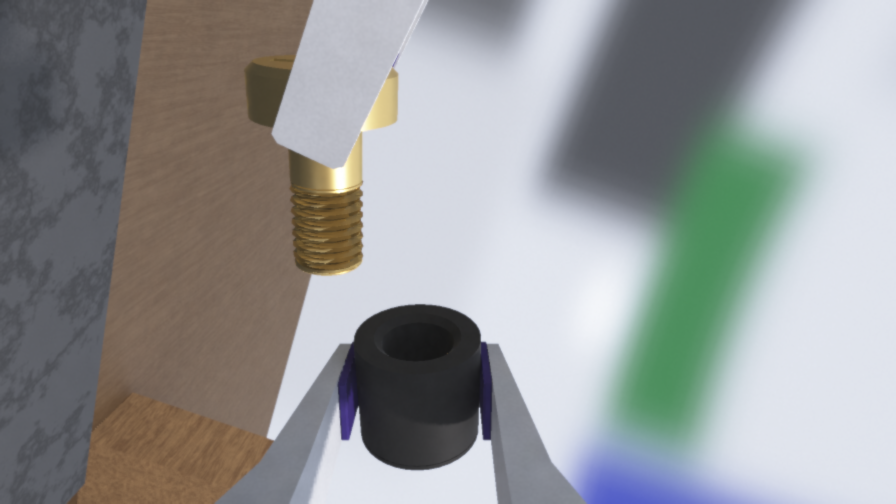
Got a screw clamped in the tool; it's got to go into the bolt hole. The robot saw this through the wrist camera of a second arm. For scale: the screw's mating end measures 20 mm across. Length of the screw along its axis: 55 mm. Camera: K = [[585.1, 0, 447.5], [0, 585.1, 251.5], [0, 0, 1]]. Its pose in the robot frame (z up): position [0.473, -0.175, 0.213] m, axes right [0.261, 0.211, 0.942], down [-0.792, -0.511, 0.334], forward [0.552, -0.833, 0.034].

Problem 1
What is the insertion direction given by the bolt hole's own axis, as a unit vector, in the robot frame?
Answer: [-0.49, -0.81, 0.32]
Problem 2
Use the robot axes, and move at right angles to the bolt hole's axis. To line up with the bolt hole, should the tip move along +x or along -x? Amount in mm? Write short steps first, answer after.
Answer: Move right ≈ 23.6 mm, along [0.38, 0.13, 0.92]
Move farther from the camera ≈ -18.0 mm, along [0.79, -0.57, -0.25]
x: 23.6 × 0.38 + -18.0 × 0.79 = -5.3 mm
Answer: -x, 5.3 mm
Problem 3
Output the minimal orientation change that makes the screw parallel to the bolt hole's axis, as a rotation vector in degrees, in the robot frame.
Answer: [-2, 2, 1]
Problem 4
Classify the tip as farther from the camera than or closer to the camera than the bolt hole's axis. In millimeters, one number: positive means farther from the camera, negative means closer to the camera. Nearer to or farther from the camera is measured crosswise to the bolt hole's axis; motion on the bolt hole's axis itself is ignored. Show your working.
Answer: Tip at (329, 262), bolt hole at (417, 335)
Gap along the axis ≈ 15.8 mm
Pushed straight in, it lands at (333, 309)
Its miss has a component of 32.5 px farther from the camera
Scale that way ≈ 1.8 px/mm
Offset = 32.5 / 1.8 = 18.1 mm
Answer: 18.1
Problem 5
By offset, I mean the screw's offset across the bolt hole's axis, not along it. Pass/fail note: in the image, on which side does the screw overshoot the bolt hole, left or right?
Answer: Left
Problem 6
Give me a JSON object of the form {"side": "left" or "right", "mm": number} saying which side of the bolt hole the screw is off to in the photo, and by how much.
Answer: {"side": "left", "mm": 23.6}
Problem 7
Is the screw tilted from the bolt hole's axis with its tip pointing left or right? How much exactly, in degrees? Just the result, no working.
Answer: Left, 3°
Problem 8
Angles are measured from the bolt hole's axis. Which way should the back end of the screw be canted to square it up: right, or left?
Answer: It should be canted left.
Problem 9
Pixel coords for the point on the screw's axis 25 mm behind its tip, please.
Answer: (326, 178)
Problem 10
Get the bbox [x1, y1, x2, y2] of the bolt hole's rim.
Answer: [381, 316, 453, 356]
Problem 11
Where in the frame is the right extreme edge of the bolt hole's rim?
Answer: (453, 332)
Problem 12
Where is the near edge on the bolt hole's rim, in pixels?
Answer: (421, 356)
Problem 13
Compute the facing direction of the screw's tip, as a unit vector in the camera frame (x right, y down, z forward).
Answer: [-0.06, 0.91, 0.40]
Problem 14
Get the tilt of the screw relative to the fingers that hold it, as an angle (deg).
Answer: 24°
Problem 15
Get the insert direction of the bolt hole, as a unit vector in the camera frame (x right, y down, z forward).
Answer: [0.00, 0.91, 0.42]
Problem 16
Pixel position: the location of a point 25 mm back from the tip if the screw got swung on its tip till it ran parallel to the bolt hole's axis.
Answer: (321, 179)
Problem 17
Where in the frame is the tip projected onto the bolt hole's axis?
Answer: (416, 285)
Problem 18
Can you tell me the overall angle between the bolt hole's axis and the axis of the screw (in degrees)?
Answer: 3°
